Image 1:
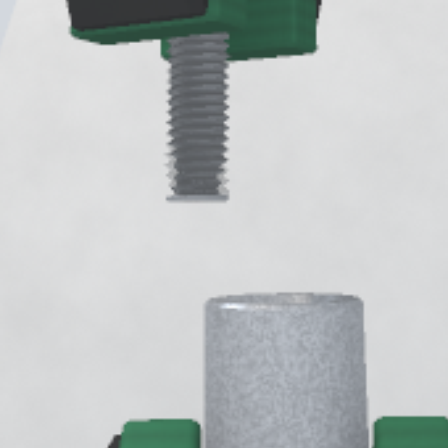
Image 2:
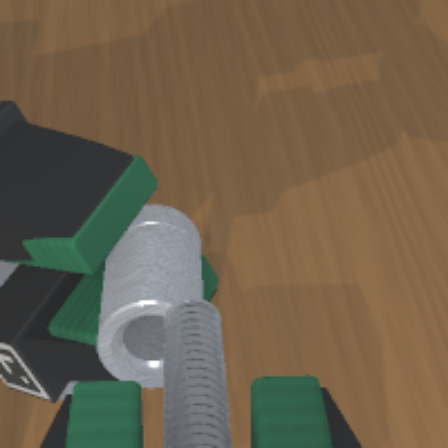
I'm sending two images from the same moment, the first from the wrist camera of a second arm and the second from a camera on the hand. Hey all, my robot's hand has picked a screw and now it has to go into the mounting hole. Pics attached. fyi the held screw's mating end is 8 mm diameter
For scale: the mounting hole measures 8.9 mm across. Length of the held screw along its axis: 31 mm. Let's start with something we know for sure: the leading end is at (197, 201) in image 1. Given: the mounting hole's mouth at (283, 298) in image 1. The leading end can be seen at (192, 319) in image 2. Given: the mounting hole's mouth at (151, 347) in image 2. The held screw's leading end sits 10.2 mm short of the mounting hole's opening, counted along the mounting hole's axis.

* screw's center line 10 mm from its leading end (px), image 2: (194, 381)
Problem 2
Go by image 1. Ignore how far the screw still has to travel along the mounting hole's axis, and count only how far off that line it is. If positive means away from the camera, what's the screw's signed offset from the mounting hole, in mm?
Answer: +12.5 mm
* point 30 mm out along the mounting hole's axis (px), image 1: (278, 19)
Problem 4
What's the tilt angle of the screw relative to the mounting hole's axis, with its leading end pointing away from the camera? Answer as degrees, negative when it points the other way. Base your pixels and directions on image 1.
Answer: 0
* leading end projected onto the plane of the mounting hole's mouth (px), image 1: (196, 291)
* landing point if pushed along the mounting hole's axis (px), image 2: (190, 267)
